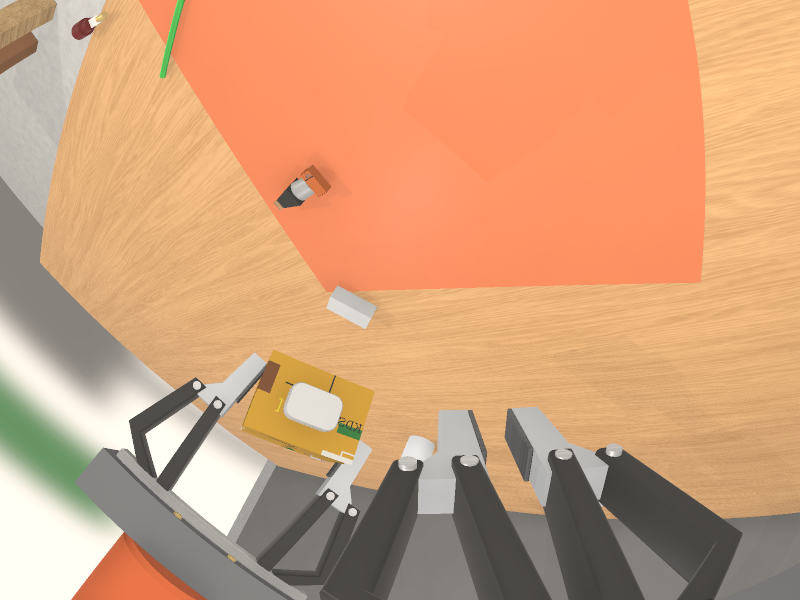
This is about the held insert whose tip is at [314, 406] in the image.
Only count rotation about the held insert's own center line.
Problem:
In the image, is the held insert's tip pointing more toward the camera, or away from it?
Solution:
Toward

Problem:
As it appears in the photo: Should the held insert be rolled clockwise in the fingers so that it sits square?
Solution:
Yes
